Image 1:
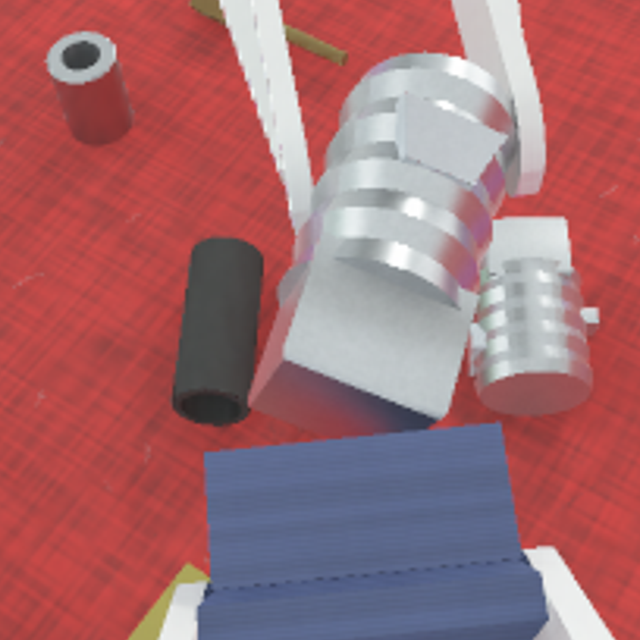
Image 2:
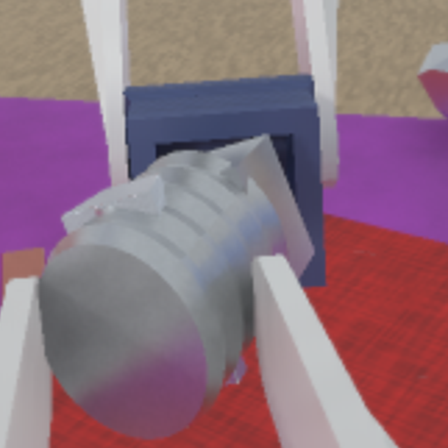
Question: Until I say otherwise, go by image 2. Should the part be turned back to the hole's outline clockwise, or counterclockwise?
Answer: clockwise
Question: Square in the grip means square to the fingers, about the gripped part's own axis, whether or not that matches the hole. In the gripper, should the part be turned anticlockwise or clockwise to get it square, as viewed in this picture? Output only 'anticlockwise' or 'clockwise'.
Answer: clockwise
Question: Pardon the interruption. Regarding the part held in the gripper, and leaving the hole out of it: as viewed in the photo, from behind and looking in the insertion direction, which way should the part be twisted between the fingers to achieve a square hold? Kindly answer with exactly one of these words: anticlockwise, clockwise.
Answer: clockwise
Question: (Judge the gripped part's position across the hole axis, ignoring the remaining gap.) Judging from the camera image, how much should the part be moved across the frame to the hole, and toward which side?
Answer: 1 mm toward the left
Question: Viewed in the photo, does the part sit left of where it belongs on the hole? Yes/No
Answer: No
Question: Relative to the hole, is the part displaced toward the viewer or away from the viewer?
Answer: Toward the viewer
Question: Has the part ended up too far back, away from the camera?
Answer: No
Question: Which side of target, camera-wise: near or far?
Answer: Near.
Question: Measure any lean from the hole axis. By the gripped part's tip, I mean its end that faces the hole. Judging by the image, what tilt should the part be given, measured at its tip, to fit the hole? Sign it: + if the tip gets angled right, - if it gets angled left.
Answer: -22°
